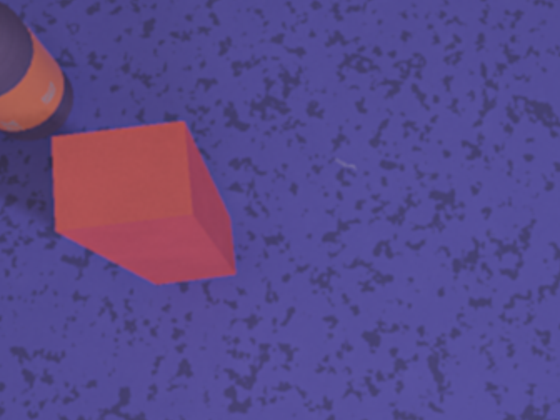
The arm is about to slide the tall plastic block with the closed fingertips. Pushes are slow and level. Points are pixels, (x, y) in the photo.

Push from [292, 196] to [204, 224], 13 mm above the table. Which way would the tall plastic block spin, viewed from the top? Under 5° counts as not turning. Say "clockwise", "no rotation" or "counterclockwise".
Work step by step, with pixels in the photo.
In the photo, it goes mostly left.
The center of mass is at [166, 222]. Projected to the push's height, it's at [189, 246].
The push's line passes above the center of mass.
Pushing left, above the center of mass, turns it counterclockwise.
Answer: counterclockwise
